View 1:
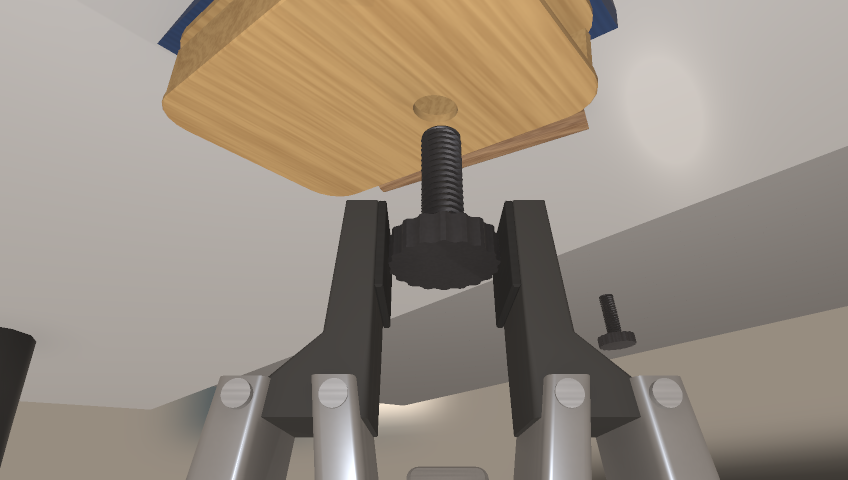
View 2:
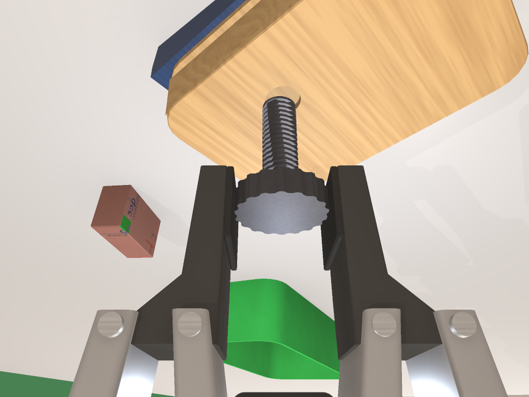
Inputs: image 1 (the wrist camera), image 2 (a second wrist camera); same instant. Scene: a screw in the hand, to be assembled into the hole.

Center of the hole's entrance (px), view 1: [435, 109]
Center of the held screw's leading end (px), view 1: [441, 137]
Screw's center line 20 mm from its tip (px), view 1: [442, 206]
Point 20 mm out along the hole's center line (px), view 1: [430, 181]
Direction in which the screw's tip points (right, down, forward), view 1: [0.00, -0.87, 0.49]
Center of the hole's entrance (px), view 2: [283, 100]
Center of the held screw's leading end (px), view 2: [279, 106]
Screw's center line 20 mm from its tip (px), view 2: [280, 163]
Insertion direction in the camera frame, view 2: [-0.06, -0.80, 0.60]
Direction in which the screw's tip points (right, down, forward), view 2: [0.00, -0.87, 0.49]
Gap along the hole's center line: 6.2 mm
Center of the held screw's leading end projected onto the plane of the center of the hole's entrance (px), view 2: [277, 93]
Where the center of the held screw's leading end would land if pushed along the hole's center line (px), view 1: [442, 116]
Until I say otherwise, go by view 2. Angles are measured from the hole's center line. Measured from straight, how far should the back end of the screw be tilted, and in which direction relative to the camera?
7.3°, toward the camera
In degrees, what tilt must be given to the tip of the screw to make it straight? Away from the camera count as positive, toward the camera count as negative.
+7.3°
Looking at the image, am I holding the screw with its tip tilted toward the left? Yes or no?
No
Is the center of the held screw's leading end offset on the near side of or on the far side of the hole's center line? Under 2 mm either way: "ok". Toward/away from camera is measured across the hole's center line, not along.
Near side
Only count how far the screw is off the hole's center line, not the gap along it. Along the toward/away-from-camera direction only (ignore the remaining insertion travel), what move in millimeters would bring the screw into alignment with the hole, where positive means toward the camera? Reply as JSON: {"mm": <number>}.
{"mm": -3.1}
